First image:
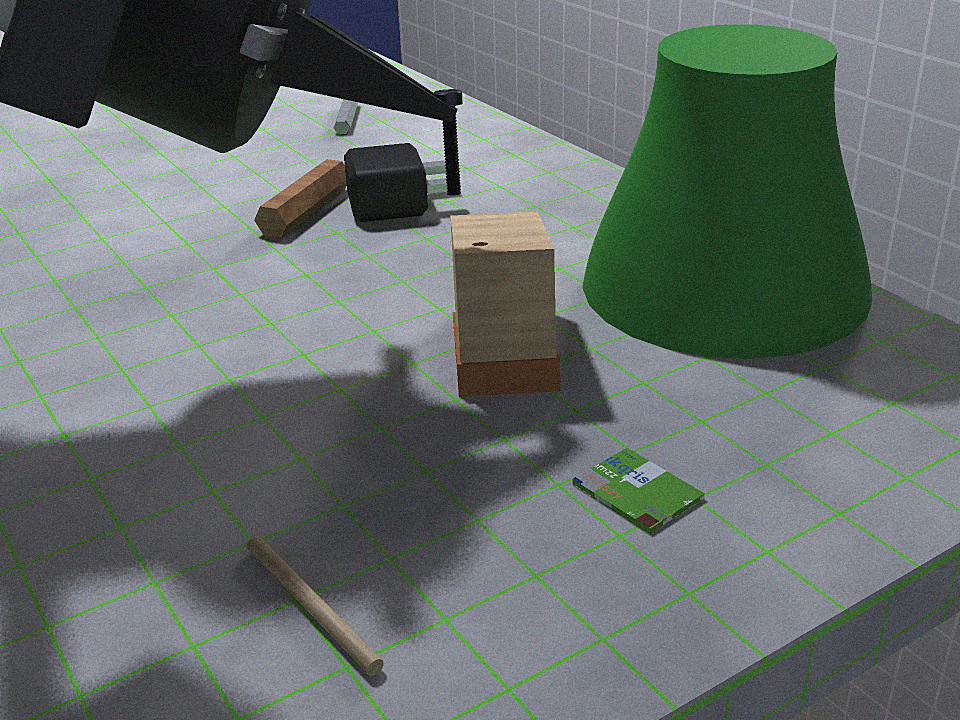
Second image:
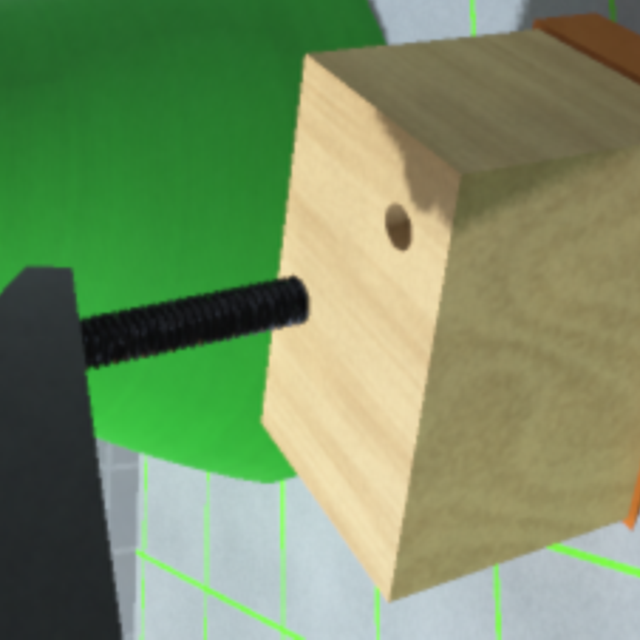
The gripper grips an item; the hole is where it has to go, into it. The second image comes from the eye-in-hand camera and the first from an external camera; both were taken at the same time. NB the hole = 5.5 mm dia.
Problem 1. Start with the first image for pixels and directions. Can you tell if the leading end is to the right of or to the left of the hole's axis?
left
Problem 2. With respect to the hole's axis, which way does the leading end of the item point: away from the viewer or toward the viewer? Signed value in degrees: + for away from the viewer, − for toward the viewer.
0.9
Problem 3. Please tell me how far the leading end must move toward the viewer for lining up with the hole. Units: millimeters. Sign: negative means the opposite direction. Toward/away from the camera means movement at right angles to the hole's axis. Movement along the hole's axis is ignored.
0
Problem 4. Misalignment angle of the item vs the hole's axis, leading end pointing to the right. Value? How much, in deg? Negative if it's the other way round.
0.9
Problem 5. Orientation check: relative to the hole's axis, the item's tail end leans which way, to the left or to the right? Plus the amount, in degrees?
0.9° left
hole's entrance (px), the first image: [480, 244]
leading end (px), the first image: [454, 193]
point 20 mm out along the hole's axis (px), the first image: [477, 185]
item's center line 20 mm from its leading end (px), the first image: [450, 133]
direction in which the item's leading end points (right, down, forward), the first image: [0.06, 0.93, 0.36]
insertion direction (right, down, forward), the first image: [0.04, 0.94, 0.35]
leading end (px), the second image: [299, 299]
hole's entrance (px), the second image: [398, 226]
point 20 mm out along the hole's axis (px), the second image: [242, 256]
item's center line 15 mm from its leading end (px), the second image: [165, 327]
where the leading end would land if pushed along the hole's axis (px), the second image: [438, 269]
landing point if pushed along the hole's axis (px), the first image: [456, 244]
